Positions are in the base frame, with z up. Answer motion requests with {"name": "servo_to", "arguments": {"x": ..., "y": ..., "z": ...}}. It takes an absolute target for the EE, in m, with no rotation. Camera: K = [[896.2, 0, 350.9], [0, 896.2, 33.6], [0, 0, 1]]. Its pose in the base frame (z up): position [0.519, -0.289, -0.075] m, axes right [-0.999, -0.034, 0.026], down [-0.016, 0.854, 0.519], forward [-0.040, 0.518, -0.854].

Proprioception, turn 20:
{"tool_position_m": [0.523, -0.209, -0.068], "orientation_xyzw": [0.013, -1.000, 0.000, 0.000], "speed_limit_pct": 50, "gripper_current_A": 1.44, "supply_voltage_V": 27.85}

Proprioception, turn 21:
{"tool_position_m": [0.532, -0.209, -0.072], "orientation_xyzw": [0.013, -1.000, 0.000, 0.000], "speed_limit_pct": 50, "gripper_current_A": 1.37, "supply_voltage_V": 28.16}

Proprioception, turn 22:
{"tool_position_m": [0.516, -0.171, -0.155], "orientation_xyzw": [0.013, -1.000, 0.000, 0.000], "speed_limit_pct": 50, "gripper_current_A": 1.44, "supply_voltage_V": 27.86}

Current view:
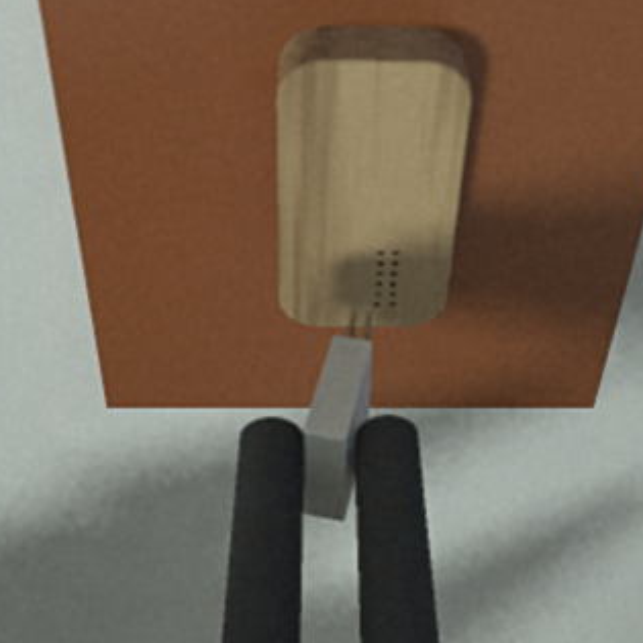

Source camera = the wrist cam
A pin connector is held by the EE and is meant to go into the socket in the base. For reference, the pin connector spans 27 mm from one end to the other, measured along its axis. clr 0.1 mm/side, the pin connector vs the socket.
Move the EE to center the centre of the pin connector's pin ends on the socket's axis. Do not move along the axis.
{"name": "servo_to", "arguments": {"x": 0.511, "y": -0.174, "z": -0.155}}

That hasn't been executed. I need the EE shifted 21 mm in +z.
{"name": "servo_to", "arguments": {"x": 0.516, "y": -0.171, "z": -0.134}}
